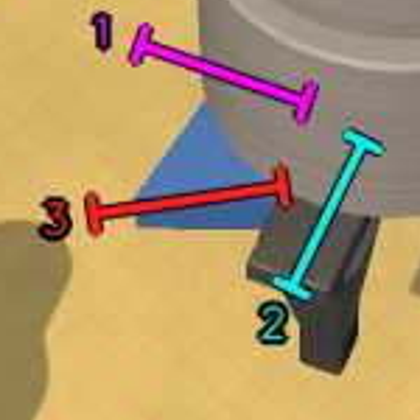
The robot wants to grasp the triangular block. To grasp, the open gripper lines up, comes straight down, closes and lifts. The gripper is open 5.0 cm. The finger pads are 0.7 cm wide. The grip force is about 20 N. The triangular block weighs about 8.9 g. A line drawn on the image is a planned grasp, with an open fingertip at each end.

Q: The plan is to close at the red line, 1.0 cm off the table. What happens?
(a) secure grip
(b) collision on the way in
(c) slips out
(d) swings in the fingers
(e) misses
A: a
